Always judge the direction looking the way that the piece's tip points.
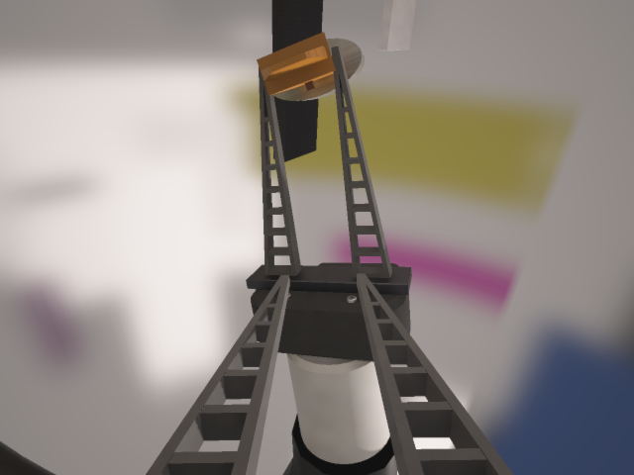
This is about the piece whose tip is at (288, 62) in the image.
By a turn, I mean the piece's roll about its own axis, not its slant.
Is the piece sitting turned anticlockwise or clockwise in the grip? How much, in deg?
12 deg clockwise

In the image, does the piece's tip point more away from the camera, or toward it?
Toward

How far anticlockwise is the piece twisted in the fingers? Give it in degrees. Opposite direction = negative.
-12
